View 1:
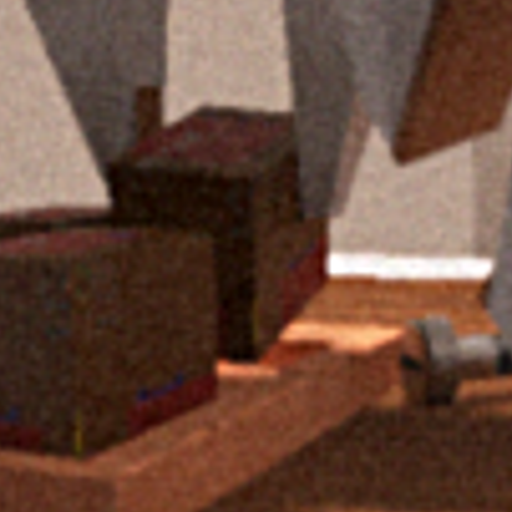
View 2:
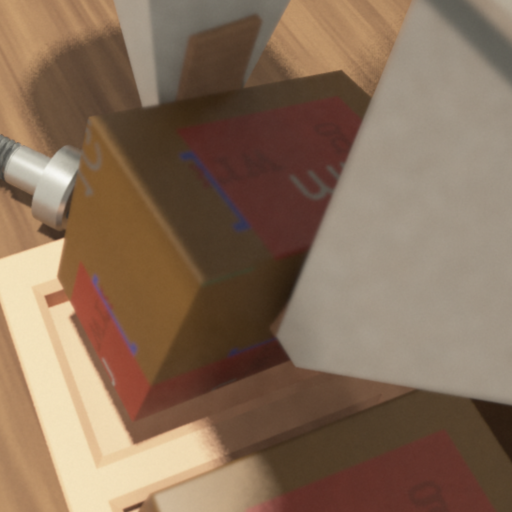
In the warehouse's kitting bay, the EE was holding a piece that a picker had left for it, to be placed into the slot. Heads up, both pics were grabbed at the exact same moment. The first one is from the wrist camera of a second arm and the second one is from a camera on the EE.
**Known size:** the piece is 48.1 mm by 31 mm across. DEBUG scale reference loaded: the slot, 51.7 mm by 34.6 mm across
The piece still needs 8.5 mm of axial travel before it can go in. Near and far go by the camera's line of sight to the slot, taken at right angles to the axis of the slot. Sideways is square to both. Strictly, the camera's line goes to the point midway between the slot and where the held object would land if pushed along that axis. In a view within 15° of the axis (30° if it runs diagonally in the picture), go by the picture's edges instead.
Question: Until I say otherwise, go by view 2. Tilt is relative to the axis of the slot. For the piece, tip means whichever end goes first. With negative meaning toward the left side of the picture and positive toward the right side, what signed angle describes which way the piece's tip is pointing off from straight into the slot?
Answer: -3°

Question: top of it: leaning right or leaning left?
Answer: right

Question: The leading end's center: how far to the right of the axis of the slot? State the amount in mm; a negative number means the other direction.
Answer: +0.9

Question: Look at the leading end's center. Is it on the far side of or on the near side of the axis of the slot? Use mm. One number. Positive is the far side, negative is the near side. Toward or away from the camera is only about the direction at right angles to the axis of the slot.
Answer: +0.8

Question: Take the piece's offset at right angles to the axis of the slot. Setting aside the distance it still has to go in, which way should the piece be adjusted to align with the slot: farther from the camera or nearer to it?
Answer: Nearer

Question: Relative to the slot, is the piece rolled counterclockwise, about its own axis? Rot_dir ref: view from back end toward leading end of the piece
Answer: yes

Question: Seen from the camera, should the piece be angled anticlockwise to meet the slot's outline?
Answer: No

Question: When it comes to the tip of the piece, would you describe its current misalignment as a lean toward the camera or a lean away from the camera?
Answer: Toward
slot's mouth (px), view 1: (231, 349)
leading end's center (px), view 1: (227, 311)
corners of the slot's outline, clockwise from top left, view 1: (100, 366), (213, 326), (347, 333), (252, 377)
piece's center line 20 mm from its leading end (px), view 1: (227, 224)
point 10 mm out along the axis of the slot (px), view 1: (229, 304)
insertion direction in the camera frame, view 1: [0.04, 1.00, 0.09]
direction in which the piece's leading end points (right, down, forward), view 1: [0.02, 0.94, 0.34]
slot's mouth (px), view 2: (192, 325)
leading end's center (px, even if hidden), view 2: (204, 307)
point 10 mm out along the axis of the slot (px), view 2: (200, 306)
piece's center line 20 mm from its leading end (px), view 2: (239, 240)
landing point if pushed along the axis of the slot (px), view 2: (197, 323)
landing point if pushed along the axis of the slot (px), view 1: (228, 350)

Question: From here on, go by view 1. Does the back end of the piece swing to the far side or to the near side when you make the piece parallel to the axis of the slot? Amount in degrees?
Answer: 15 degrees to the far side

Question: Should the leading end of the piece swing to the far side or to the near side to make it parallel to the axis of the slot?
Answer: near side
